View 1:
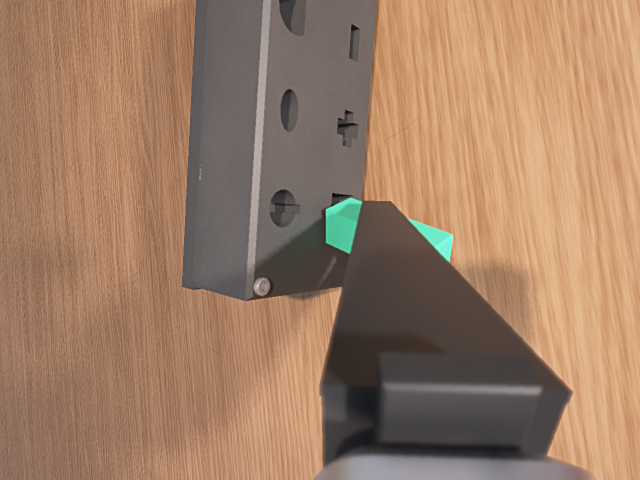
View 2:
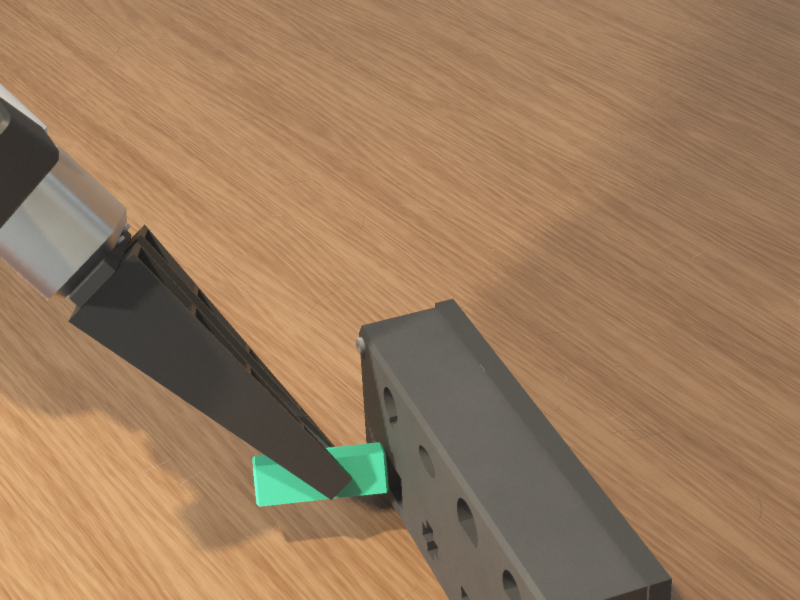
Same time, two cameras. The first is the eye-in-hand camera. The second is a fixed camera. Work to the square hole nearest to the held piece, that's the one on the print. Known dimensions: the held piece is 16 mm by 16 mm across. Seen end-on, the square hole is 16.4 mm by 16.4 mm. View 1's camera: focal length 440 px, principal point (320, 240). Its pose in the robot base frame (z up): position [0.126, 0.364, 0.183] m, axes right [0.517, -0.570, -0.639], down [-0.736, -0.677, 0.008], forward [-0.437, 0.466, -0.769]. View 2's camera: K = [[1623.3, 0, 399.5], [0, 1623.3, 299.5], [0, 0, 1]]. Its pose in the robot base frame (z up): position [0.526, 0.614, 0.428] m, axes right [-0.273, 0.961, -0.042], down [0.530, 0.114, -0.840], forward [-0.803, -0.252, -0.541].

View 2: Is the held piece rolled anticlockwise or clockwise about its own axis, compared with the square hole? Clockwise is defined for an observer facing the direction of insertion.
anticlockwise
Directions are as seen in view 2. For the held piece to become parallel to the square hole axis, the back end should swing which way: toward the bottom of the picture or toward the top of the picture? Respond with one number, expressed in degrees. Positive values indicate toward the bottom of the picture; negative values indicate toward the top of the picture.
9
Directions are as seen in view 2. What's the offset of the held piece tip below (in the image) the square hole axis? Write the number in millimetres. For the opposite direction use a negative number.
-7.0
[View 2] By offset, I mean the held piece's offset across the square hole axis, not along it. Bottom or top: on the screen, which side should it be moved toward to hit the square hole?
bottom
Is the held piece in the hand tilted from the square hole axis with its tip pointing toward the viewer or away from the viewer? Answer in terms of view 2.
toward
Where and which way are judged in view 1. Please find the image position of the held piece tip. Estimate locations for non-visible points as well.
(336, 219)
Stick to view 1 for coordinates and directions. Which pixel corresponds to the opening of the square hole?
(341, 212)
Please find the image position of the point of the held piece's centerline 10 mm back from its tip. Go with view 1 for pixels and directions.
(354, 226)
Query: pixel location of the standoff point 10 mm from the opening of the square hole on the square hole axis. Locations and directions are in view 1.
(360, 213)
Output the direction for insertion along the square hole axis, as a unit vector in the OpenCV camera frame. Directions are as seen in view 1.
[-0.77, -0.10, 0.64]
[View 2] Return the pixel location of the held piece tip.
(385, 466)
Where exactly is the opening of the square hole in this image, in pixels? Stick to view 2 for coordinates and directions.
(394, 483)
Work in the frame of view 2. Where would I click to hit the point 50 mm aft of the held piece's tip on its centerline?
(258, 480)
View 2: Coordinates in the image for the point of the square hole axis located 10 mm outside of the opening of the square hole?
(370, 489)
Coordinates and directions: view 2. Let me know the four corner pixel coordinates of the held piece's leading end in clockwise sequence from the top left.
(382, 445), (385, 454), (388, 489), (385, 479)
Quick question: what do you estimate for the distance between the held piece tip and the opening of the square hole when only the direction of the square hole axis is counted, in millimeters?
2.4 mm
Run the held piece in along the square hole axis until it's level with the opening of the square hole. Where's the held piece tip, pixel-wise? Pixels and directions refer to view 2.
(391, 465)
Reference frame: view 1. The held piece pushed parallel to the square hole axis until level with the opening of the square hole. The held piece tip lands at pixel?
(332, 219)
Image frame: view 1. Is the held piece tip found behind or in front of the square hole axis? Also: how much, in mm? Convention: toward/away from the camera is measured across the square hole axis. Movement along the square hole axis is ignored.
in front, 6.4 mm
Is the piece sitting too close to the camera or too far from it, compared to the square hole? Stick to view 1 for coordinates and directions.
Too close
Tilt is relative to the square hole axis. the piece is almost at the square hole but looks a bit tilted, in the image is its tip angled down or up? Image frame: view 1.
its tip is angled up.
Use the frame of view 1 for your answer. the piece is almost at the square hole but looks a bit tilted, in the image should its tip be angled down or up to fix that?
its tip should be angled down.
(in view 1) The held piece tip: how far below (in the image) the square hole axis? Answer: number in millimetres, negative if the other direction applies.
3.4
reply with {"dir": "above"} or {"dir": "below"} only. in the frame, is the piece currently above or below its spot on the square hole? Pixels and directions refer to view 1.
{"dir": "below"}
